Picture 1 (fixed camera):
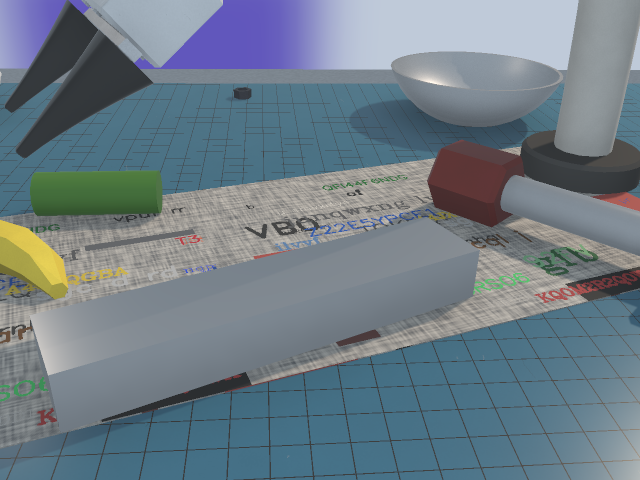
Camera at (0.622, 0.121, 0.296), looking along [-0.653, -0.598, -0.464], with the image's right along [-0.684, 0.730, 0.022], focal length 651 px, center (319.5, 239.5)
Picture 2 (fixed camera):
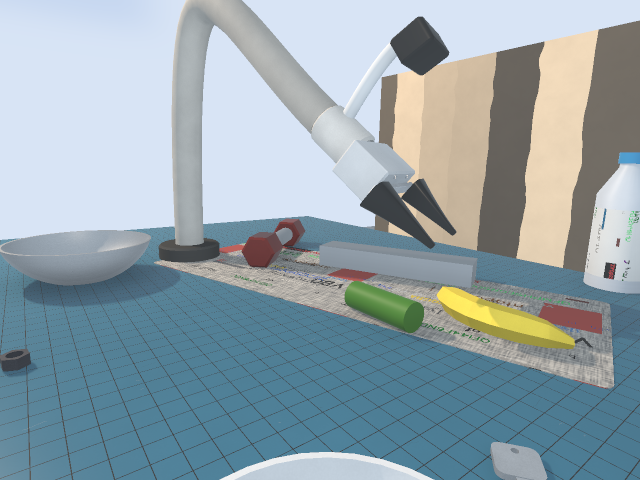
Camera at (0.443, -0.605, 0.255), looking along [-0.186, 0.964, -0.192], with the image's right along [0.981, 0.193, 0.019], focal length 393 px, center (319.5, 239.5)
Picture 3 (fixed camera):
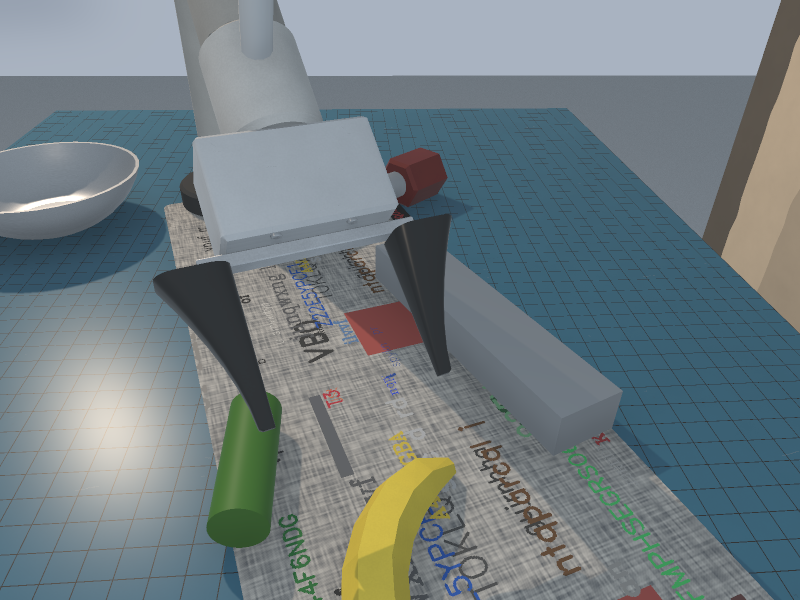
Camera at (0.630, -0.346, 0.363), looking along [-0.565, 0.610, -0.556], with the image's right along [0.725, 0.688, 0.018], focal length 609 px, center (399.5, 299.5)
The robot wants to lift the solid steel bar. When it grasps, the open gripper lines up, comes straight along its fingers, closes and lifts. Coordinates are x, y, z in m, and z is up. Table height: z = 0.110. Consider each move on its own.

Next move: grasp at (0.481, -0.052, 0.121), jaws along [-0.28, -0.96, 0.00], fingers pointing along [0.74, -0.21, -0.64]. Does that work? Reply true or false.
false

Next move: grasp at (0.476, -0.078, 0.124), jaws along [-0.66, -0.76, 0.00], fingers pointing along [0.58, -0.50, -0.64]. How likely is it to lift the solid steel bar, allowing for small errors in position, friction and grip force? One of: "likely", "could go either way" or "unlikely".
unlikely
